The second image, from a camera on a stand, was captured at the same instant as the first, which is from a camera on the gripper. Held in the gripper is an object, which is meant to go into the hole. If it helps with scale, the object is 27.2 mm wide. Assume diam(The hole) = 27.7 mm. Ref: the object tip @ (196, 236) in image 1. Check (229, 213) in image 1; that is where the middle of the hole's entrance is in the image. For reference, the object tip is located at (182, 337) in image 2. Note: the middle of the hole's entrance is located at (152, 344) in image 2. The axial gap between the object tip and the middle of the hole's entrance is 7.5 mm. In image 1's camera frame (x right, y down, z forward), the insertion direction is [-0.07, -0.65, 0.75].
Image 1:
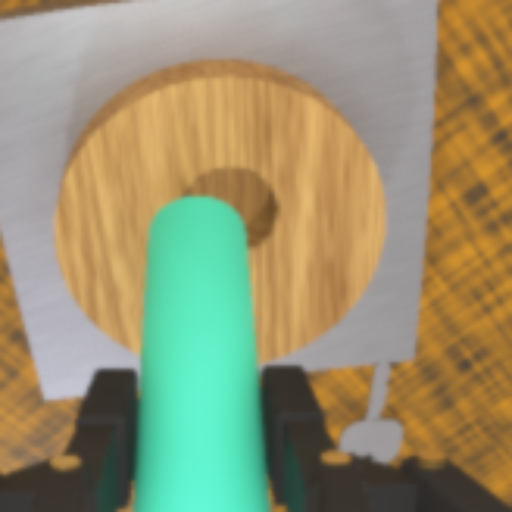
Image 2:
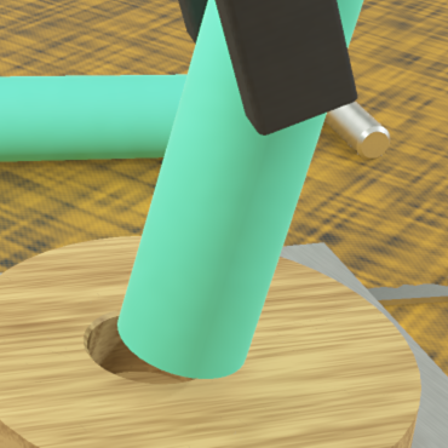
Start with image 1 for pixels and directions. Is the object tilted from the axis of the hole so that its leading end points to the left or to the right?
Right
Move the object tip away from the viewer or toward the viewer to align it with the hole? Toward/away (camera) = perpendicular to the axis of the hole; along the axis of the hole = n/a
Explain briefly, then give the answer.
Image 1: leading end at (196, 236), hole at (229, 213)
Image 2: leading end at (182, 337), hole at (152, 344)
Let g be the gap along the axis, d the offset away from image 1's camera, and s the offset to the right in image 1
s ≈ -10.1 mm
In image 1 it looks 4.2 mm out along the axis: 0.46 g + 0.89 d + 0.04 s = 4.2
In image 2 it looks 1.9 mm out along the axis: 0.84 g + 0.25 d + 0.47 s = 1.9
Solving: g = 7.5 mm, d = 1.3 mm
=> Toward
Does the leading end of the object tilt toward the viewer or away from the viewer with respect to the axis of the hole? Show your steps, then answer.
If it were straight, the object would be seen about 29° from end-on
It's seen about 37° from end-on
Its back end leans 37 - 29 = 8° away from the viewer, so its leading end points toward the viewer
=> Toward
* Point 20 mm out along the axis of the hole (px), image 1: (237, 247)
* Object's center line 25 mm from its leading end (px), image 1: (197, 295)
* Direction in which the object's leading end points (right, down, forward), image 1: [-0.02, -0.76, 0.65]
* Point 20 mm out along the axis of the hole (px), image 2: (161, 261)
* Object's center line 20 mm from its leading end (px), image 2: (207, 255)
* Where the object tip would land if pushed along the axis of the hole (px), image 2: (178, 369)
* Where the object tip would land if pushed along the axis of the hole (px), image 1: (195, 224)
